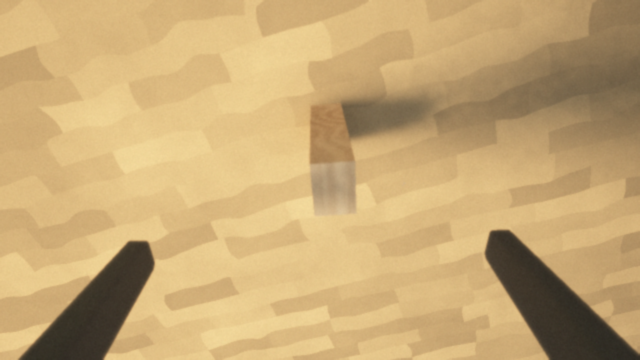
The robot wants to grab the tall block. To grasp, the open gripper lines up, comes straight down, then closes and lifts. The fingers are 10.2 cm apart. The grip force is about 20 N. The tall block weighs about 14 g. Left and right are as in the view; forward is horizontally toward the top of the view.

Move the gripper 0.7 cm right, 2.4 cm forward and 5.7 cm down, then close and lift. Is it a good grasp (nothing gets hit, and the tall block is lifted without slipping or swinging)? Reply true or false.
false

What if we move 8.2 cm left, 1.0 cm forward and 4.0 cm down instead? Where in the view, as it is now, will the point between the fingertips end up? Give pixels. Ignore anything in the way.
[106, 163]

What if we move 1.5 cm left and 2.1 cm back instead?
[274, 298]
